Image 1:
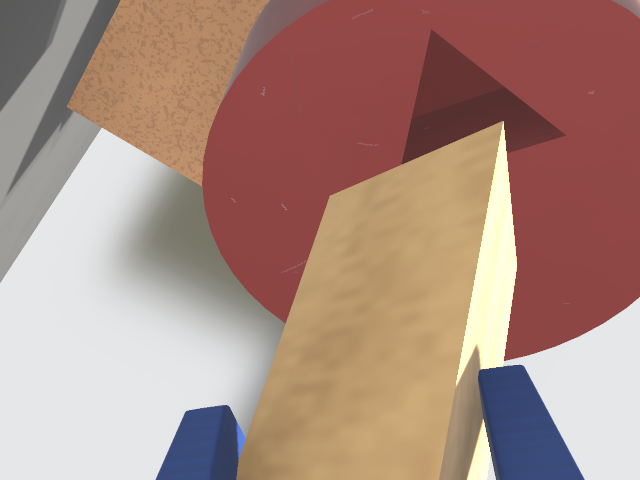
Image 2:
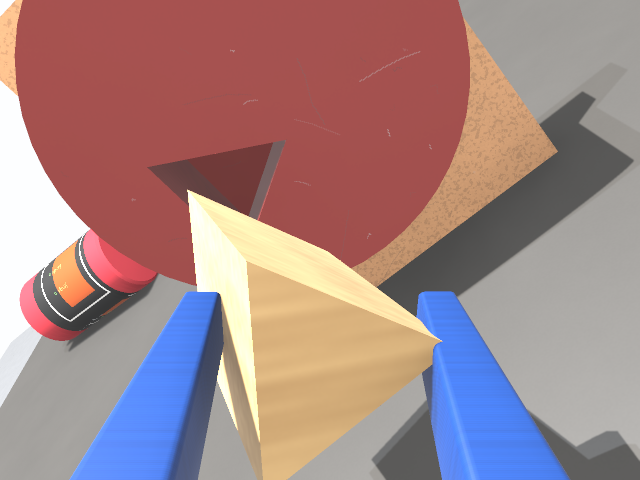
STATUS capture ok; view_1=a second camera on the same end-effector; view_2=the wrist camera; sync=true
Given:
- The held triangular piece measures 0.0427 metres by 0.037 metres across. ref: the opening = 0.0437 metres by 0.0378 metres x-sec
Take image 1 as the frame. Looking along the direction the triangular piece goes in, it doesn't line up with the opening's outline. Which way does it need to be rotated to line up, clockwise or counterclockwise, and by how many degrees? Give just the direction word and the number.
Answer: counterclockwise 40
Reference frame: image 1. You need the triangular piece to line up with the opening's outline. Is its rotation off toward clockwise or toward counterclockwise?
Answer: It's off toward clockwise.
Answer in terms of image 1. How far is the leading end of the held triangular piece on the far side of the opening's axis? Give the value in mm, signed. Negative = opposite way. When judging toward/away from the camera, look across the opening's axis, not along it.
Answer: -5.8
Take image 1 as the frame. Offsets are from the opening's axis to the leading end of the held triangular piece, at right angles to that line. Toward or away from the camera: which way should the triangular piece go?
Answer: Away from the camera
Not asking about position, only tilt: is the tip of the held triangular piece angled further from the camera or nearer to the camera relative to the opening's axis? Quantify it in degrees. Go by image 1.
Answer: 13° nearer
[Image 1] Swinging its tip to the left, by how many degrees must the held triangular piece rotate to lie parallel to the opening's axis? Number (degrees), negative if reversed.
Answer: 14
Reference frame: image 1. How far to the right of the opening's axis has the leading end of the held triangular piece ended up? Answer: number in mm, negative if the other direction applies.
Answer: -5.7
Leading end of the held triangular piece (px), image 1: (446, 200)
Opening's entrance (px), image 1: (463, 121)
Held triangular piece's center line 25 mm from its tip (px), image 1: (421, 310)
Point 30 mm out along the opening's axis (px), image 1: (474, 197)
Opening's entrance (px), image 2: (226, 190)
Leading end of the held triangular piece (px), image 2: (241, 263)
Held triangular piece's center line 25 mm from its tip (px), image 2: (263, 291)
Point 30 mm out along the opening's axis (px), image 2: (220, 232)
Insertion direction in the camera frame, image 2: [-0.07, -0.45, 0.89]
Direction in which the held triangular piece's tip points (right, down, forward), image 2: [-0.32, -0.23, 0.92]
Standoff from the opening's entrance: 37.2 mm
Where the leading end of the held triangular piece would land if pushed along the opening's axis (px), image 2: (245, 207)
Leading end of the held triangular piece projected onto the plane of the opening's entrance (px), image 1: (437, 104)
